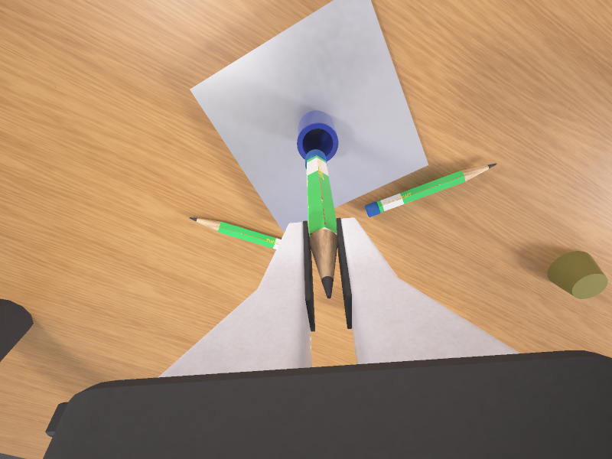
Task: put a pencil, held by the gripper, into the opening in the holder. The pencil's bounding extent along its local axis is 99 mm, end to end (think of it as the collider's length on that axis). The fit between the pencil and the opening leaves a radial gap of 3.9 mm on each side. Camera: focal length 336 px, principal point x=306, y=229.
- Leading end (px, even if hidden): x=315, y=158
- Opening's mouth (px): x=317, y=144
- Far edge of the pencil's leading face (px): x=316, y=166
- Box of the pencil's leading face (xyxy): [307, 150, 323, 166]
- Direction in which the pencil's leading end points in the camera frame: [-0.01, -0.52, 0.86]
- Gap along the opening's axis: 34.6 mm
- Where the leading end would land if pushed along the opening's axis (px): x=313, y=138
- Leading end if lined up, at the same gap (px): x=319, y=164

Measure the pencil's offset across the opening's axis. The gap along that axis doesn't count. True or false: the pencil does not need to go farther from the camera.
False

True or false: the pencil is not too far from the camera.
True

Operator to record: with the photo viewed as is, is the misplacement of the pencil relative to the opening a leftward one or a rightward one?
Leftward

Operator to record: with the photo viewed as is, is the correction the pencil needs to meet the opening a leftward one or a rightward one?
Rightward

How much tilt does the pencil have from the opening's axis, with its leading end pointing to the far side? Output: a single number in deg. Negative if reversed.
0
